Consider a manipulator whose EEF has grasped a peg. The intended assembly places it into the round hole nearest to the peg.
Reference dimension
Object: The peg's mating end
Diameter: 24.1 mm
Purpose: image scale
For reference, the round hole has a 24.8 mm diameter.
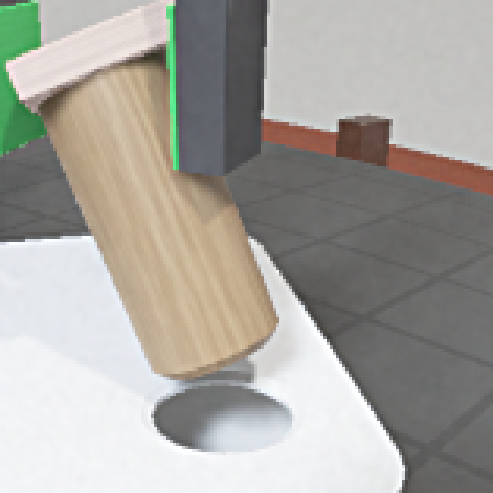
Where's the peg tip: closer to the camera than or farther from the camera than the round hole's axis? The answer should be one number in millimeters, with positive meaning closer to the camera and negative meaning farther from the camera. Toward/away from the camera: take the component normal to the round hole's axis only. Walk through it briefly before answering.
Bottom at (218, 353), round hole at (222, 408)
Gap along the axis ≈ 7.6 mm
Pushed straight in, it lands at (217, 391)
Its miss has a component of 17.2 px farther from the camera
Scale that way ≈ 2.84 px/mm
Offset = 17.2 / 2.84 = 6.1 mm
Answer: -6.1
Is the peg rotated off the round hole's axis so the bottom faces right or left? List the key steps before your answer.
Bottom at (218, 353)
50 mm back along its center line: (108, 86)
If it were straight, that would be at (225, 64)
The difference has a component of 121.7 px left
At about 6.35 px/mm, that's 121.7 / 6.35 = 19.2 mm
Its rear end leans asin(19.2 / 50) = 23° that way, so its bottom points right
Answer: right
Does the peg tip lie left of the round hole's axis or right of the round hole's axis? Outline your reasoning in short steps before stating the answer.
Bottom at (218, 353), round hole at (222, 408)
Gap along the axis ≈ 7.6 mm
Pushed straight in, it lands at (217, 391)
Its miss has a component of 4.9 px left
Scale that way ≈ 5.66 px/mm
Offset = 4.9 / 5.66 = 0.9 mm
Answer: left
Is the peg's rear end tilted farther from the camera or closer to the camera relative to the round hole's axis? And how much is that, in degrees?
farther, 11°
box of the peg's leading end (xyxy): [166, 329, 272, 379]
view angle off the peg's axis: 75°
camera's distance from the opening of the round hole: 13.9 cm
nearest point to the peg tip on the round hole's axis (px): (223, 369)
